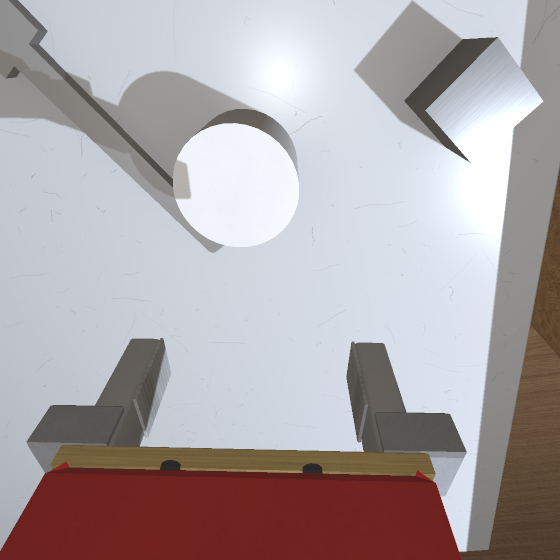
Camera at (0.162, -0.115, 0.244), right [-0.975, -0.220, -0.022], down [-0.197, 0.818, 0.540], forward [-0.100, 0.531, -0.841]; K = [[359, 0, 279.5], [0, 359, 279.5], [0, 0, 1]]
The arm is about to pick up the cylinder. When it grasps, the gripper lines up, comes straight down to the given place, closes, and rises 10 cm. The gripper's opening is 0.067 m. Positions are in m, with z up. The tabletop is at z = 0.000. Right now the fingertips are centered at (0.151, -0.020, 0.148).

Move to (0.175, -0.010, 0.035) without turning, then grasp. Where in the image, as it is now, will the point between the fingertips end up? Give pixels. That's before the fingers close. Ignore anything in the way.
(231, 233)

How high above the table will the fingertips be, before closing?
0.035 m

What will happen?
It slips out as the fingers close.

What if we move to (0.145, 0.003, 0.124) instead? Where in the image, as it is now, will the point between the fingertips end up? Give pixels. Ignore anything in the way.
(265, 357)

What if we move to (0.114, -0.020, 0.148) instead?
(353, 374)

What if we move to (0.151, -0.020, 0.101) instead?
(265, 287)

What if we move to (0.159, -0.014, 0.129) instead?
(241, 329)

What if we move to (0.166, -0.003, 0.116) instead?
(224, 326)

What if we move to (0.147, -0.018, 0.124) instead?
(270, 321)

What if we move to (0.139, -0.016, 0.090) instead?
(288, 285)

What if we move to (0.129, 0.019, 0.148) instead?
(291, 429)
